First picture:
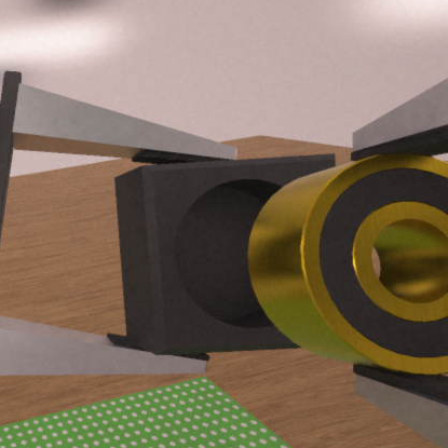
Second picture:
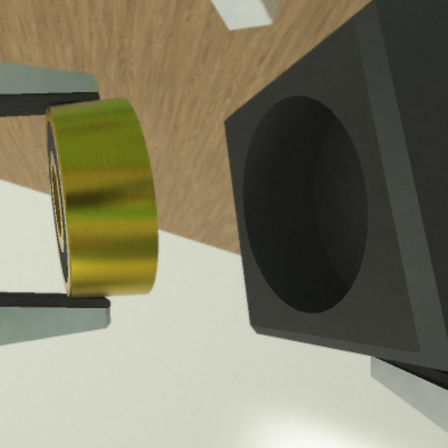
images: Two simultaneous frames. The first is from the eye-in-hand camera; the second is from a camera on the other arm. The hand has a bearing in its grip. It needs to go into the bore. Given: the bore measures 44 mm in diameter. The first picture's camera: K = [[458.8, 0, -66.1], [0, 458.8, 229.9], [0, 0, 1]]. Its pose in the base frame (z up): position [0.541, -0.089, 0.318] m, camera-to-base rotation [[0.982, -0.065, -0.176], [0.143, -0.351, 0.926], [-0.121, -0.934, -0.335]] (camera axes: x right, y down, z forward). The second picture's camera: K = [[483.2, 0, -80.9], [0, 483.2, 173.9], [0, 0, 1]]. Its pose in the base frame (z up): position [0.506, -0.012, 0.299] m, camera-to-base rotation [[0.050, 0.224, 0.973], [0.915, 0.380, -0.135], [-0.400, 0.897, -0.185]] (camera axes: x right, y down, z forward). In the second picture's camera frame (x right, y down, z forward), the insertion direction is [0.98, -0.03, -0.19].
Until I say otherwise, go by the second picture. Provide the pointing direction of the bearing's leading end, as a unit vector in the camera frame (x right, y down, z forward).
[0.97, -0.10, -0.21]
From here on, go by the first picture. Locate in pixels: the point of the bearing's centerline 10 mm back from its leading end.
[386, 262]
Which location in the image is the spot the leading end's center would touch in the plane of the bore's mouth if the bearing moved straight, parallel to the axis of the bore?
[252, 261]
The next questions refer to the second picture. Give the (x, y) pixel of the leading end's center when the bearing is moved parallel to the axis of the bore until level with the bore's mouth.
[289, 191]
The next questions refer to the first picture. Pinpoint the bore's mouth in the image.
[250, 253]
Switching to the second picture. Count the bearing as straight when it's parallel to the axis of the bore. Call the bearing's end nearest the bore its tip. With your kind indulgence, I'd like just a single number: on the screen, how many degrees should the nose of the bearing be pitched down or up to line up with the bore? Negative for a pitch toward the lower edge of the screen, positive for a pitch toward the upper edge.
-4°
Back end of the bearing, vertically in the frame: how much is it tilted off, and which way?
4°, down
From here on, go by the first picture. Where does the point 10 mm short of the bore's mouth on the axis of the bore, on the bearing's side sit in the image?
[274, 253]
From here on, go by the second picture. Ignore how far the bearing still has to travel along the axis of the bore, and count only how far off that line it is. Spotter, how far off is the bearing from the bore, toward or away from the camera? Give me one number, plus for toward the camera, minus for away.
-0.8 mm
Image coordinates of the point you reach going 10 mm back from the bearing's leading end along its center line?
[82, 198]
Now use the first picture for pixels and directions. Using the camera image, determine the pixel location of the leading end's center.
[343, 264]
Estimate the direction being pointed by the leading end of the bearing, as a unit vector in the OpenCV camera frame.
[0.01, 0.12, 0.99]
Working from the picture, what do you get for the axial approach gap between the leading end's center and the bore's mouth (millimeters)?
31.3
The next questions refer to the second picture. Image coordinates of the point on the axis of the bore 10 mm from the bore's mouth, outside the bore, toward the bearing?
[238, 203]
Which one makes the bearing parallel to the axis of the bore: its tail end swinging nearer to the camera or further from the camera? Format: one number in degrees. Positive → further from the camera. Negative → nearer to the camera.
-1
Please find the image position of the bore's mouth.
[292, 203]
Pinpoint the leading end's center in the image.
[129, 194]
